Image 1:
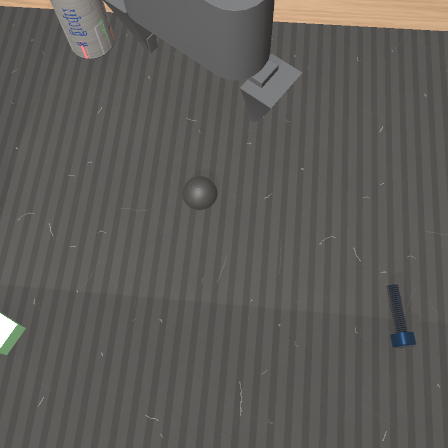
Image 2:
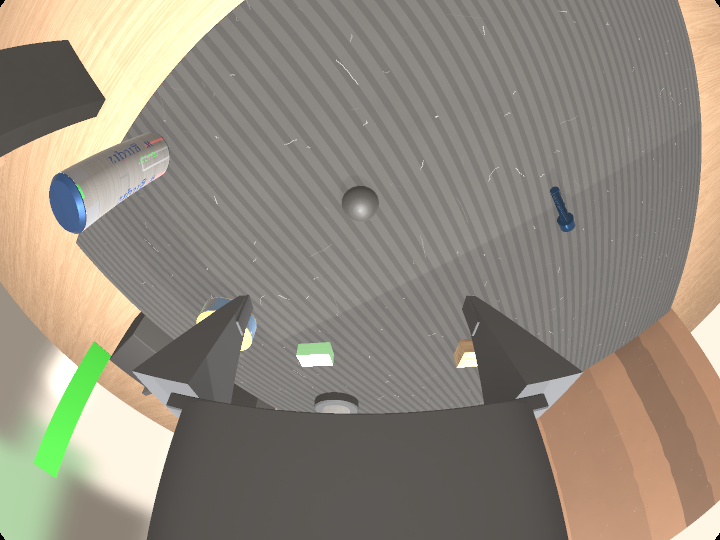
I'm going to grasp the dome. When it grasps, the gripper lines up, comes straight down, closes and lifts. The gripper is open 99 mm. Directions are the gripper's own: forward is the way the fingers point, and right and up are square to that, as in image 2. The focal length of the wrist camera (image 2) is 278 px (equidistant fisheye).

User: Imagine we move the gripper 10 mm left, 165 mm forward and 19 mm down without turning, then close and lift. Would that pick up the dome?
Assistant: Yes

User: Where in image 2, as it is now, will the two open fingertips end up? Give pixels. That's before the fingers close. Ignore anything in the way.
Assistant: (297, 202) and (397, 202)

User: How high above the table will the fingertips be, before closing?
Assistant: 5 mm
